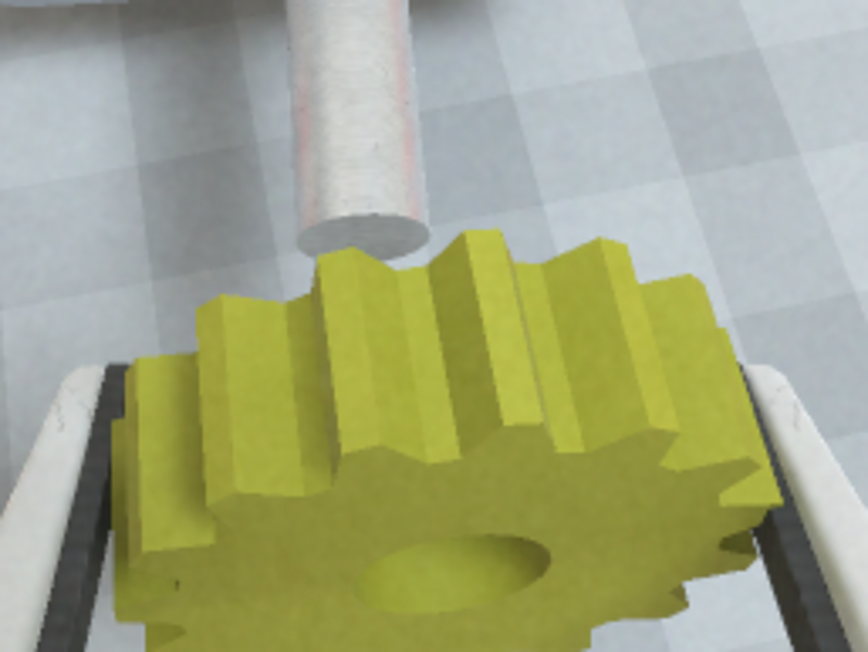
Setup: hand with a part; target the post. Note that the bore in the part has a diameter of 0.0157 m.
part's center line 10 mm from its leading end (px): (442, 514)
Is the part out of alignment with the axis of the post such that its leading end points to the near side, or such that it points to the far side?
far side
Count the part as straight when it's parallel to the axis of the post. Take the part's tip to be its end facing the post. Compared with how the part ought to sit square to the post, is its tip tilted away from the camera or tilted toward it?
Away from the camera
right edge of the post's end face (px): (430, 234)
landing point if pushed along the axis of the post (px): (404, 190)
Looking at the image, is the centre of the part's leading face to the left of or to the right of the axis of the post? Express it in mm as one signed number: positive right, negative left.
4.2
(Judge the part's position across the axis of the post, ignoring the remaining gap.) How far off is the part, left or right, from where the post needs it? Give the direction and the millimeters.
4.2 mm right
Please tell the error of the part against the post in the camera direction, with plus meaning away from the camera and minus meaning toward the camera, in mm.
-11.3 mm
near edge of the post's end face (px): (360, 214)
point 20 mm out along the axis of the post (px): (378, 453)
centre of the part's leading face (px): (422, 395)
